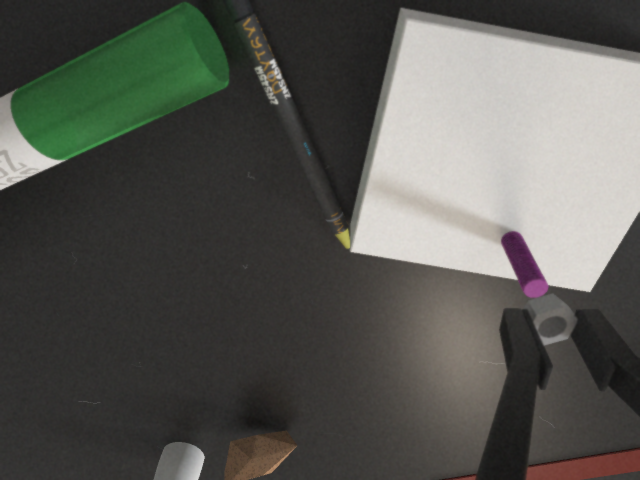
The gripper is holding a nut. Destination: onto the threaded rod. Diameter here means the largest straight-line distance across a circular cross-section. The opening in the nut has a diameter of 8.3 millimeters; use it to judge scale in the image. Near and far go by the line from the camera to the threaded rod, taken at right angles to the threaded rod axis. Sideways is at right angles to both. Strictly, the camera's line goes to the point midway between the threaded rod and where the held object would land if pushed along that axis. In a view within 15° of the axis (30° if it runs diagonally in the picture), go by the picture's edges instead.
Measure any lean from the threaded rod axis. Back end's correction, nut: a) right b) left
b
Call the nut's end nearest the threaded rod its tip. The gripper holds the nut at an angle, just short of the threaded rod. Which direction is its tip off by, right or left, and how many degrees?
Left, 5 degrees
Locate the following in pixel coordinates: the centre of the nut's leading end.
(542, 312)
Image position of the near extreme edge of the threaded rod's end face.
(531, 280)
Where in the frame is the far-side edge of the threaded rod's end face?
(539, 296)
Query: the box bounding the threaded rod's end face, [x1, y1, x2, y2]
[523, 279, 548, 298]
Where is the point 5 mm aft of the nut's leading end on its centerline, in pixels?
(549, 323)
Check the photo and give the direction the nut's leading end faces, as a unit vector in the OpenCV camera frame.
[-0.03, -0.52, 0.86]
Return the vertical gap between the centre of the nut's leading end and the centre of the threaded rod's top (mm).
10.9 mm
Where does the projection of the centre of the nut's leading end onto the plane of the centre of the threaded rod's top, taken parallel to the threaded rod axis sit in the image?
(531, 289)
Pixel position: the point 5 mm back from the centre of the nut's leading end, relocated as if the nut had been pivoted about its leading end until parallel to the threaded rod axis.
(548, 323)
